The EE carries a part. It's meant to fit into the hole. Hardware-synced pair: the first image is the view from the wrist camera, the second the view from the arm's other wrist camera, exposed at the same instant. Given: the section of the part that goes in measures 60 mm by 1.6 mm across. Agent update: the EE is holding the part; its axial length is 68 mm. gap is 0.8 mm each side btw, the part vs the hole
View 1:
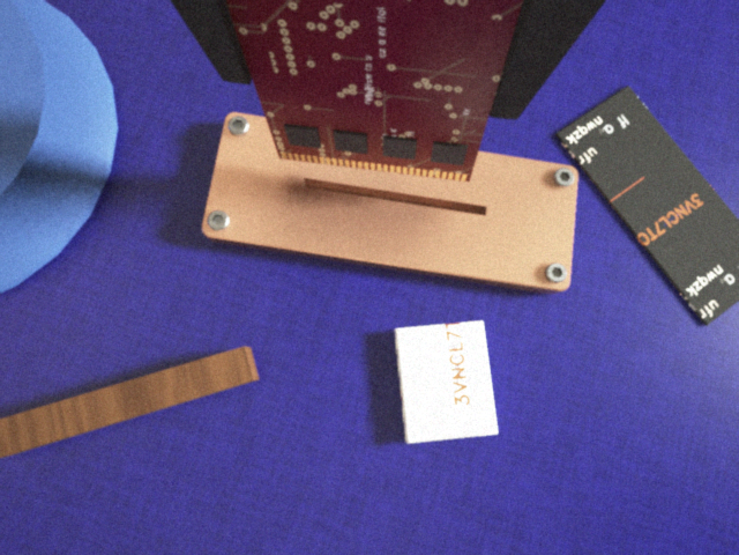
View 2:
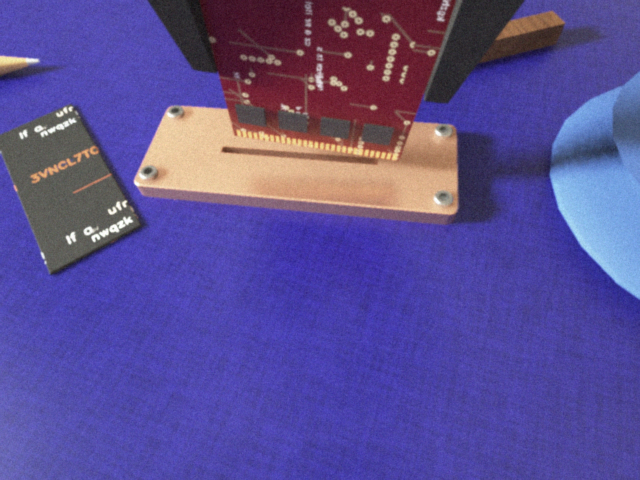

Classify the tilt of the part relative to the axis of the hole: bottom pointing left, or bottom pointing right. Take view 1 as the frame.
right
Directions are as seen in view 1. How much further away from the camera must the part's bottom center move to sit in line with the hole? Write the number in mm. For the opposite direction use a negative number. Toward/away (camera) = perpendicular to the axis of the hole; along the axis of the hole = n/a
-3.9
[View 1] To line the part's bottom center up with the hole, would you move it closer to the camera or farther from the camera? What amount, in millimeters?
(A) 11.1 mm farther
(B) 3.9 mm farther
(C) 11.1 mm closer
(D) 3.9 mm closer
D
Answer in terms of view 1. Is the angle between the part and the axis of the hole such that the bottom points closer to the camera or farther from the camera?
closer
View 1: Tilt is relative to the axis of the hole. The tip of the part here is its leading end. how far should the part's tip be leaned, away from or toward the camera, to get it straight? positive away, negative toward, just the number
+9°
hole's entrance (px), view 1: x=394, y=196
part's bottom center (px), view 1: x=373, y=168
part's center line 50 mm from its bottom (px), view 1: x=368, y=43
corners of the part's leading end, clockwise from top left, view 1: x=283, y=155, x=466, y=177, x=466, y=181, x=282, y=159
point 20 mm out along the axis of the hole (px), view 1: x=401, y=173
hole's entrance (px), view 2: x=298, y=155
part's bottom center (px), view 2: x=316, y=146
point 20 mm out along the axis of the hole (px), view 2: x=293, y=116
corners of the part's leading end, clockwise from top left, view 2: x=238, y=132, x=396, y=157, x=396, y=160, x=237, y=136
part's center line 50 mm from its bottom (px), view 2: x=320, y=36
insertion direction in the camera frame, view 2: [0.05, 0.52, 0.85]
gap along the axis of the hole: 10.3 mm
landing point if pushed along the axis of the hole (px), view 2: x=318, y=165
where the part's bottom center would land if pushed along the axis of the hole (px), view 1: x=371, y=180
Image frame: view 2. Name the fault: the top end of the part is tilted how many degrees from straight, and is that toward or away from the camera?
11 degrees toward the camera
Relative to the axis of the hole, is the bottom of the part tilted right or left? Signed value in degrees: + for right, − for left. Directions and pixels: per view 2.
-3
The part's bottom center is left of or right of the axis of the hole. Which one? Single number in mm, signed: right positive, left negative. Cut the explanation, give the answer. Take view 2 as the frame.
7.2
